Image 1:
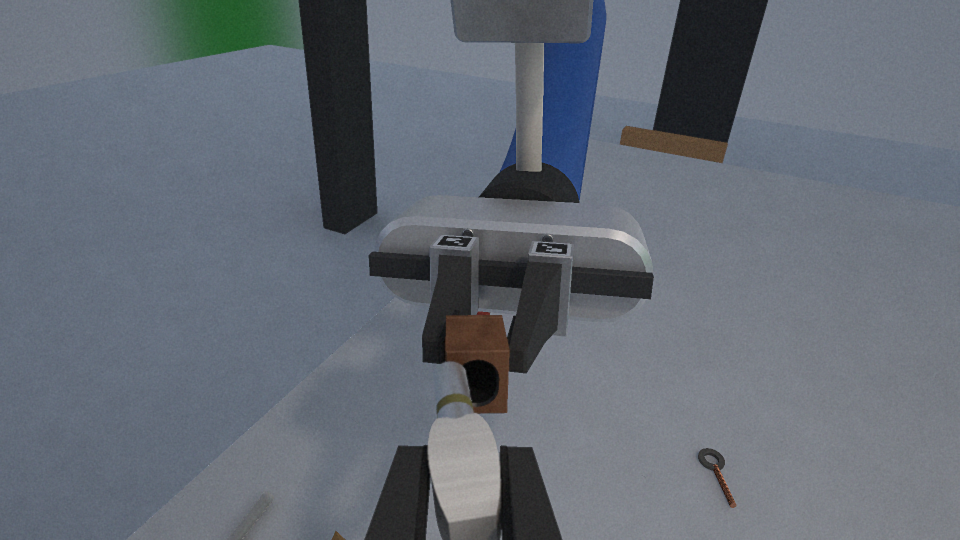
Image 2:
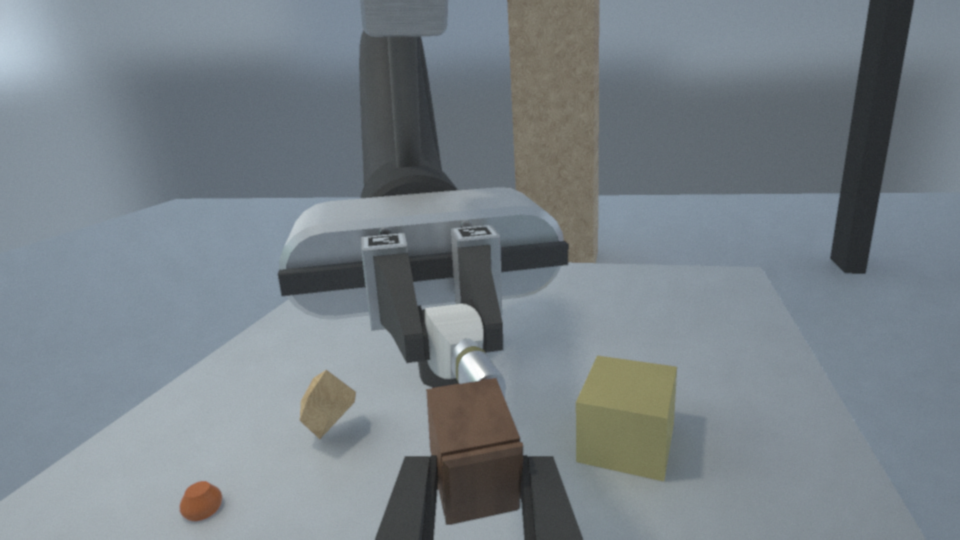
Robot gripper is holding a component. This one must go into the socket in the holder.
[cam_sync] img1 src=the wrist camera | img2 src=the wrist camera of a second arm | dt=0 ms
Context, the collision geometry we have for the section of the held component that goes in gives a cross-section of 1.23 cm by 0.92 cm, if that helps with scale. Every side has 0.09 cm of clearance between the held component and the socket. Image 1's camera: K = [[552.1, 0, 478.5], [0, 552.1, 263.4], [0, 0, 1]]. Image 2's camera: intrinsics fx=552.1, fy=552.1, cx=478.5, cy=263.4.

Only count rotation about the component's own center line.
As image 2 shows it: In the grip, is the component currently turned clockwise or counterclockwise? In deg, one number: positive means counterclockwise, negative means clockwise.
-4
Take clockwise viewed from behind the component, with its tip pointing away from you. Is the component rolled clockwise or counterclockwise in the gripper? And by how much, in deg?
Counterclockwise, 4°
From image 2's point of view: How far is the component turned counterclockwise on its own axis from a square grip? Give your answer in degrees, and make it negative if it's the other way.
-4
